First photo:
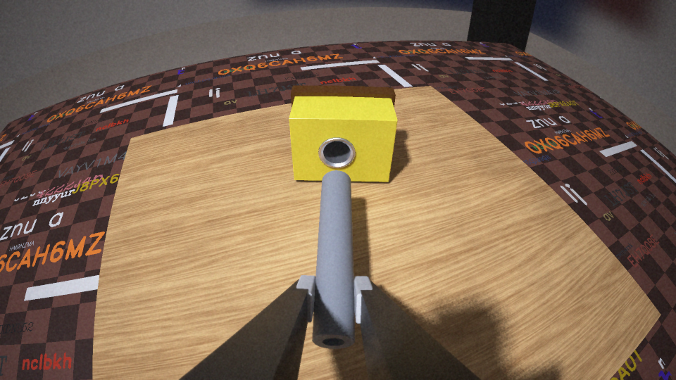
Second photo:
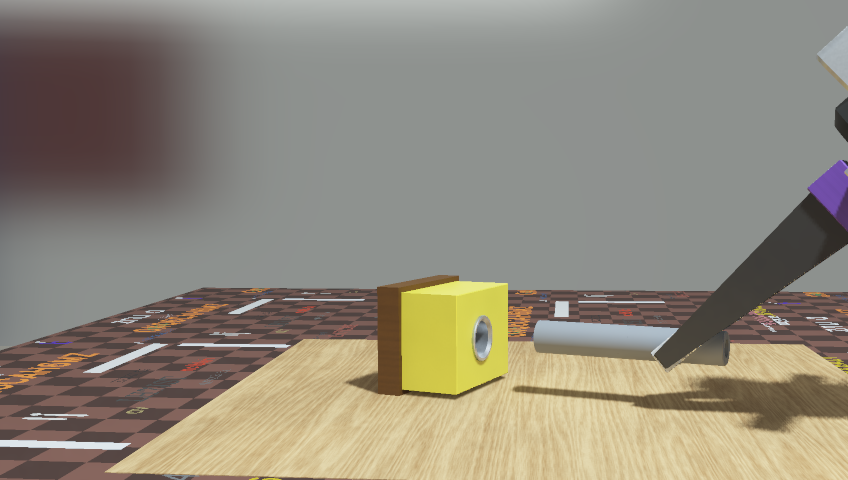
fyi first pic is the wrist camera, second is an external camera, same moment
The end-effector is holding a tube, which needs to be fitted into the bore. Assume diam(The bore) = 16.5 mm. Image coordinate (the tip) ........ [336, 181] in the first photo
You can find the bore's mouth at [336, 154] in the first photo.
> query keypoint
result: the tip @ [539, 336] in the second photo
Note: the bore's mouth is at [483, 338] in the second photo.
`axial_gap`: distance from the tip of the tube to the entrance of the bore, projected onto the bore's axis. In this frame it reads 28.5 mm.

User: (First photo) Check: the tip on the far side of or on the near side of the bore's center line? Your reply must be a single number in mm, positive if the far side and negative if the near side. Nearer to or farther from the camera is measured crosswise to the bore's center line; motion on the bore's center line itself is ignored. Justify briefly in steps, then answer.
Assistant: The first photo: tip at [336, 181], bore at [336, 154]
The second photo: tip at [539, 336], bore at [483, 338]
Let g be the gap along the axis, d the offset away from the first photo's camera, and s the offset to the right in the first photo
s ≈ 0.0 mm
In the first photo it looks 14.5 mm out along the axis: 0.58 g + 0.81 d = 14.5
In the second photo it looks 26.0 mm out along the axis: 0.92 g + 0.07 d + 0.4 s = 26.0
Solving: g = 28.4 mm, d = -2.5 mm
Answer: -2.5
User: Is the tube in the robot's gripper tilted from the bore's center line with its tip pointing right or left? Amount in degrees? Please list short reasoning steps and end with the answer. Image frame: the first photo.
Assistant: Tip at [336, 181]
50 mm back along its center line: [335, 260]
If it were straight, that would be at [335, 260]
The difference has a component of 0.0 px left
At about 2.4 px/mm, that's 0.0 / 2.4 = 0.0 mm
Its back end leans asin(0.0 / 50) = 0° that way
Answer: 0°
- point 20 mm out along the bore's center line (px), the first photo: [336, 175]
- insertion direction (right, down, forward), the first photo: [0.01, -0.67, 0.74]
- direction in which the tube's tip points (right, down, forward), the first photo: [0.01, -0.67, 0.74]
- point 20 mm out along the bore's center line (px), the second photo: [522, 340]
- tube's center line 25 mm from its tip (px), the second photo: [590, 339]
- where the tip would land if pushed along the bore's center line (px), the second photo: [483, 332]
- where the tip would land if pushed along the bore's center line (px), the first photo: [337, 150]
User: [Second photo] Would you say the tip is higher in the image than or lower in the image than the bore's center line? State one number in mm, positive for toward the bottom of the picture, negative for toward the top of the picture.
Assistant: -2.6
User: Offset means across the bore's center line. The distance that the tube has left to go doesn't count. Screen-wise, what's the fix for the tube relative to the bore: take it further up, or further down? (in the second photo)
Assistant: Take it further down on the screen.
